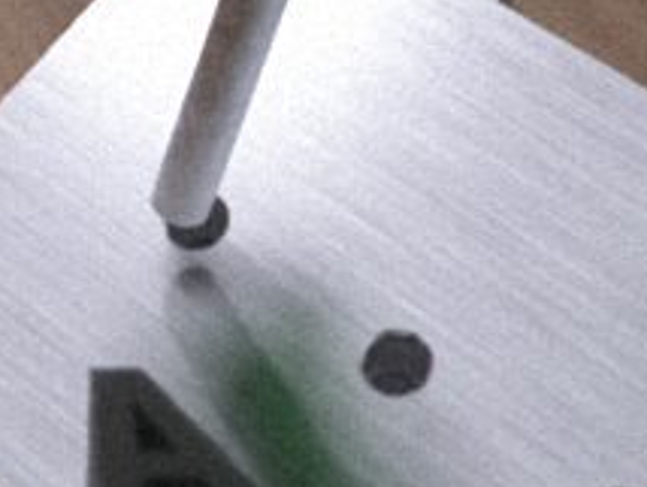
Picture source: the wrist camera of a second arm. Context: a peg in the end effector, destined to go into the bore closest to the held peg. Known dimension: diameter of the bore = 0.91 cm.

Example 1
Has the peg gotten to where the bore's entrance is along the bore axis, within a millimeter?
no

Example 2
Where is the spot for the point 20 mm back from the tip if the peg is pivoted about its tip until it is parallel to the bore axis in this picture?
[165, 130]

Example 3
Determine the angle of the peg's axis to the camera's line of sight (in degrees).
48

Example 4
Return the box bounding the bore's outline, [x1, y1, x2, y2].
[164, 192, 226, 247]

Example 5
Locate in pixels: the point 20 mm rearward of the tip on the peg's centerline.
[219, 94]

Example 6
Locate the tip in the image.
[179, 204]

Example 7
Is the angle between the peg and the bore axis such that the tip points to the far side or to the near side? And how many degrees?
15 degrees to the near side

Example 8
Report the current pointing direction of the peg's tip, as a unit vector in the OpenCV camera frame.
[-0.18, 0.58, 0.80]

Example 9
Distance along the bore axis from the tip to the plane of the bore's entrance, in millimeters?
9.8 mm

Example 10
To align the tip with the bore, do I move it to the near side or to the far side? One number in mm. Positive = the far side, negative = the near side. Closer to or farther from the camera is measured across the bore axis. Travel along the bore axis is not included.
2.2

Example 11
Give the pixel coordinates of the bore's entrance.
[195, 219]

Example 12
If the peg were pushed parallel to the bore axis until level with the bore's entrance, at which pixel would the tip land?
[185, 235]

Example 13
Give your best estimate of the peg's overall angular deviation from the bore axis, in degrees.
27
